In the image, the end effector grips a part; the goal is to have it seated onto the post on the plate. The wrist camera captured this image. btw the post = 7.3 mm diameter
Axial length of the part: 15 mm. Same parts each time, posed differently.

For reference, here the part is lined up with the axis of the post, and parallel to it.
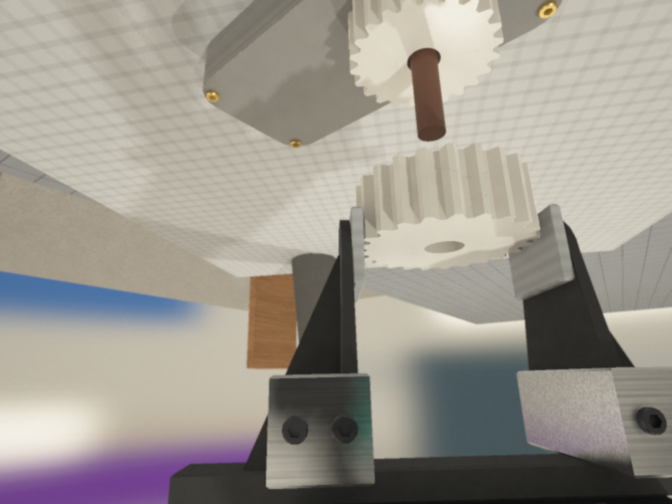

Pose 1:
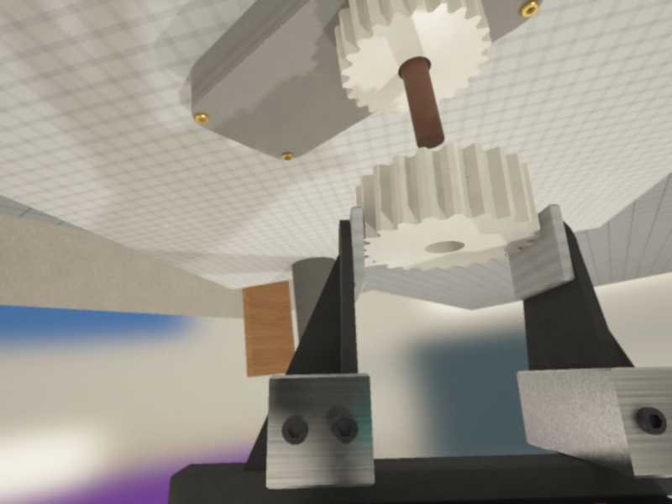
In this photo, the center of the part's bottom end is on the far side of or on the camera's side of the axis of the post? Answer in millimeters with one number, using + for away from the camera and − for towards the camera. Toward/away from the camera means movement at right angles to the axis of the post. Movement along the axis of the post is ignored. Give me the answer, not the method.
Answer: -2
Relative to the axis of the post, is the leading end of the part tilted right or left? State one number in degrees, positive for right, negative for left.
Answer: 5
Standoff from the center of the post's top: 14 mm

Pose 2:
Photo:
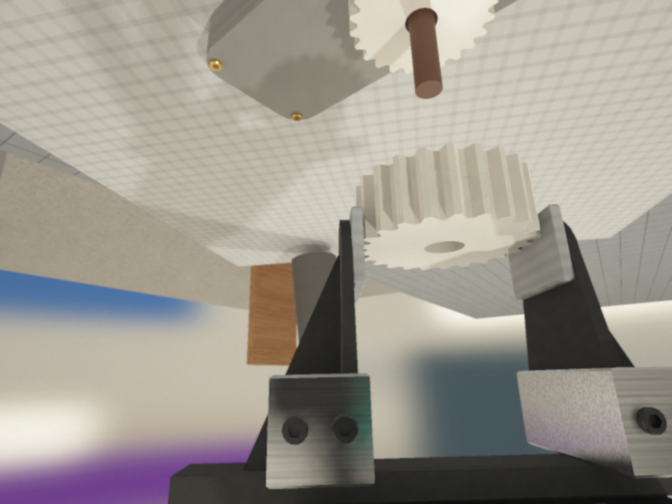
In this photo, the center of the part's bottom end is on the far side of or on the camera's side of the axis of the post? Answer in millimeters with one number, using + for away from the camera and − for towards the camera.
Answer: 0
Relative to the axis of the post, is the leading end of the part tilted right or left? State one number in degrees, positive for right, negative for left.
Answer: 0
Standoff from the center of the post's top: 29 mm

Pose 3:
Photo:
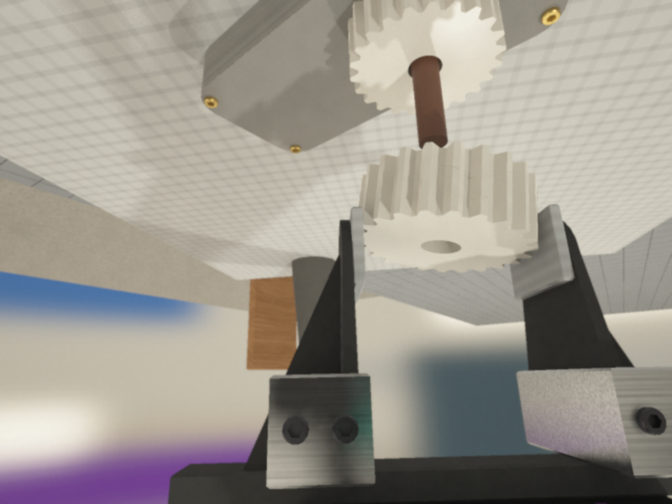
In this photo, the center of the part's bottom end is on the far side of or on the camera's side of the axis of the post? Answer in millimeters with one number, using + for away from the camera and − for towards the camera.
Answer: 1
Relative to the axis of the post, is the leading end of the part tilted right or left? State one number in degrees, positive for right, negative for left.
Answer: 9
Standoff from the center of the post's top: 13 mm

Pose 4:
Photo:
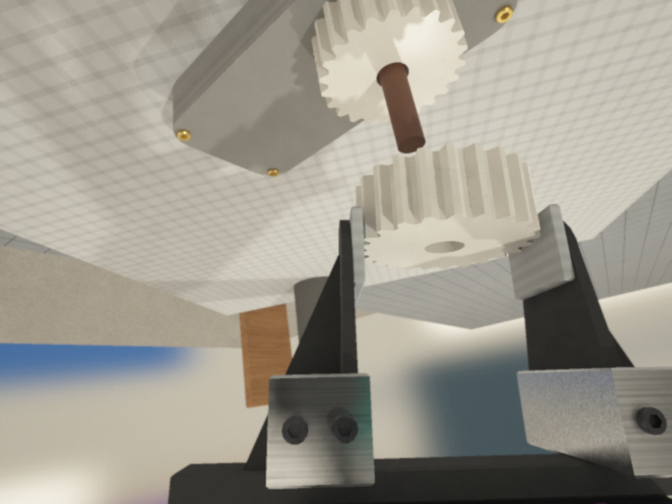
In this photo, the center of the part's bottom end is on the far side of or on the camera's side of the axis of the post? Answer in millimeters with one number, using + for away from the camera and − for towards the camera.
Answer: 1
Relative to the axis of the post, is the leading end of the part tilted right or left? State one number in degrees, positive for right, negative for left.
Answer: 9
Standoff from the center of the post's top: 13 mm
